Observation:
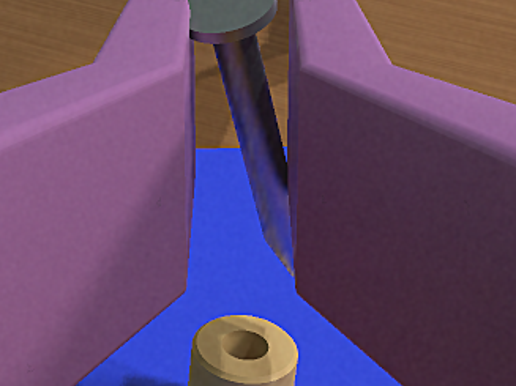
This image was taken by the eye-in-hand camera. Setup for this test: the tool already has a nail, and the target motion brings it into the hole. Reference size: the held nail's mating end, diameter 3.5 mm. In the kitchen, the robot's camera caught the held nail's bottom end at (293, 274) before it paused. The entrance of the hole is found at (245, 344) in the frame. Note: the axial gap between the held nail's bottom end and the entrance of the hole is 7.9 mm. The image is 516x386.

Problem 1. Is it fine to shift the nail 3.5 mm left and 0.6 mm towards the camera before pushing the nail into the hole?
No. Tilt the nail's top 15.4° right and 13.8° away from the camera, pivoting on its tip. Then make that move, and guide it straight in.
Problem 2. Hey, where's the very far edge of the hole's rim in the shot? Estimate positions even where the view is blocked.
(247, 330)
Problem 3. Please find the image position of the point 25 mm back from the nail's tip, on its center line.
(237, 52)
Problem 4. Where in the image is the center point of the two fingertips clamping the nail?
(241, 80)
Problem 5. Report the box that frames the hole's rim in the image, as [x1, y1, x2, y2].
[221, 330, 268, 360]
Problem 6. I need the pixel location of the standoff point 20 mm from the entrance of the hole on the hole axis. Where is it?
(267, 153)
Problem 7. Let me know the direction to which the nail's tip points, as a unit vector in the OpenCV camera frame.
[0.22, 0.80, 0.55]
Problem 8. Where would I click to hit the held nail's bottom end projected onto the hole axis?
(253, 272)
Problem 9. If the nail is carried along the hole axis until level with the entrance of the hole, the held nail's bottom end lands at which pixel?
(283, 347)
